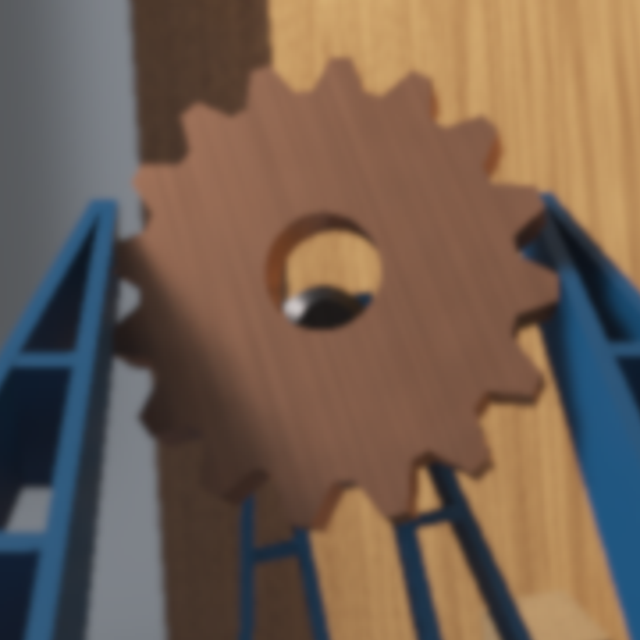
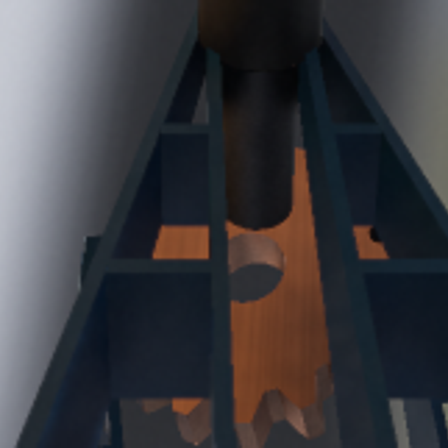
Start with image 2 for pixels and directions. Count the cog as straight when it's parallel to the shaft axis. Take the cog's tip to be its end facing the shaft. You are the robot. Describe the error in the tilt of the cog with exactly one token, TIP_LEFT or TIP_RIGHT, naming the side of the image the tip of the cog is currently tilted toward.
TIP_LEFT
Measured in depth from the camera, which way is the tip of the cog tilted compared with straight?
Toward the camera
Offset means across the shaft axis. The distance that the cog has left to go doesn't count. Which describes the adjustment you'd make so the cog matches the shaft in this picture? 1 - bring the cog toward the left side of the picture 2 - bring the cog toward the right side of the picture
2
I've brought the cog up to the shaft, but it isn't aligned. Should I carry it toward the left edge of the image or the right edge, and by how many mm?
The right edge, 1.0 mm
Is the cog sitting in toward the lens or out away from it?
out
